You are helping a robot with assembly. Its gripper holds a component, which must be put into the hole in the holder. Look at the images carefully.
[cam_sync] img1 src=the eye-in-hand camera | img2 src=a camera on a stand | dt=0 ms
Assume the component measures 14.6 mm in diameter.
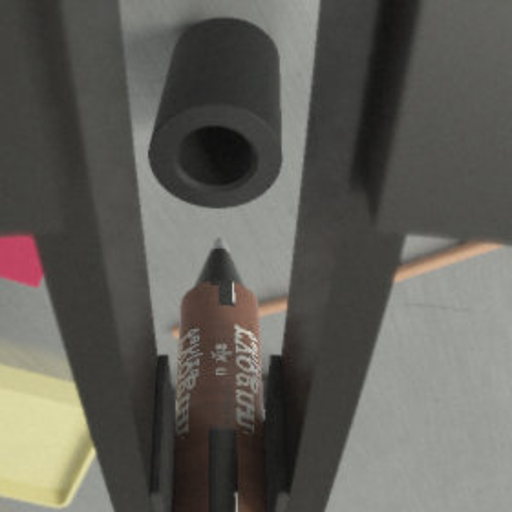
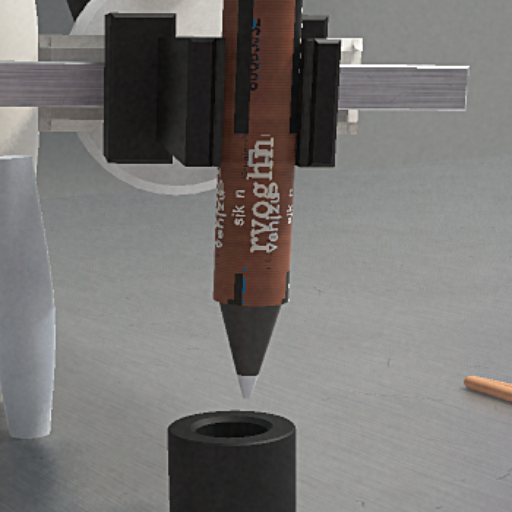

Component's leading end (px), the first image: [219, 240]
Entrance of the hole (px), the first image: [214, 159]
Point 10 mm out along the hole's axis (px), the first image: [211, 187]
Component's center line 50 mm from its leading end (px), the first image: [219, 444]
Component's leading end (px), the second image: [246, 398]
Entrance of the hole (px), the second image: [231, 426]
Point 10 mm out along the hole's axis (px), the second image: [230, 379]
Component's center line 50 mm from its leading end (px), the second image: [257, 140]
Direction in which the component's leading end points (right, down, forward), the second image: [-0.01, 0.97, 0.26]
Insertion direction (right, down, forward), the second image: [0.04, 0.96, 0.26]
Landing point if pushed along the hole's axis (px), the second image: [247, 444]
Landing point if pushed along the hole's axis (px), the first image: [221, 212]
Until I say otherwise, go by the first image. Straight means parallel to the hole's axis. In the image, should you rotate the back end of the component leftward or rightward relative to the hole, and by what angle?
Leftward, 3°
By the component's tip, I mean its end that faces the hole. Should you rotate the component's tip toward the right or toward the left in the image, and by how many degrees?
Toward the right, 3°
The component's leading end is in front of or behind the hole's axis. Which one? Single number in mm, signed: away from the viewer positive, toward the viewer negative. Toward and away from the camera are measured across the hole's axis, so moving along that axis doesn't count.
+13.9
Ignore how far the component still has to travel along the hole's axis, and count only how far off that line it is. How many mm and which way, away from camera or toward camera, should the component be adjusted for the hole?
13.9 mm toward the camera.
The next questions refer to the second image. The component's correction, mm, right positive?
-3.2 mm
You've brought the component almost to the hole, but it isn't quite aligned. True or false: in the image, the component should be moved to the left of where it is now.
True
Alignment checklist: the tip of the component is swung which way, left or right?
left
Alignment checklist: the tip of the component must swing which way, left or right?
right
